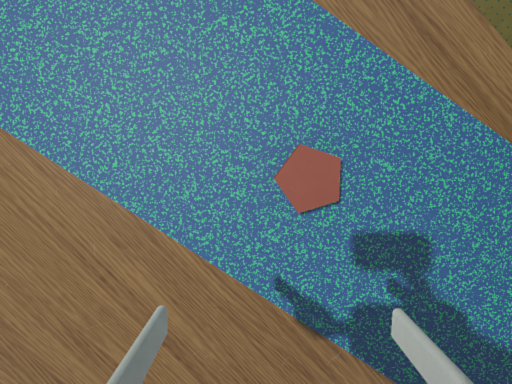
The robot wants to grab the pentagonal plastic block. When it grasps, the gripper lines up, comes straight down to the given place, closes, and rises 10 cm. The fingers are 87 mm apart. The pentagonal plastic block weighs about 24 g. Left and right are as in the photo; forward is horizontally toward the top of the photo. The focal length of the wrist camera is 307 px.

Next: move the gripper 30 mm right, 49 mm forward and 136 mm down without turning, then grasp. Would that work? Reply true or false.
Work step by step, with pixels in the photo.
Open fingertips: (250, 175) and (357, 177)
Their height above the table: 8 mm
Way in: clear.
The fingers overlap it by 6 mm from their tips.
Width at the pads: 51 mm
Once gripped, the pads press on it head-on.
Weight: about 24 g
Center of mass: (309, 178), 3 mm horizontally from the middle of where it's gripped
The pads can hold that.
Answer: true

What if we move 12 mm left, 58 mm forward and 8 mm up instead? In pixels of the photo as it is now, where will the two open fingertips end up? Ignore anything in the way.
(122, 171) and (374, 174)

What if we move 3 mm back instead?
(168, 325) and (390, 328)

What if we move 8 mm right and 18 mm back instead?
(189, 363) and (408, 366)
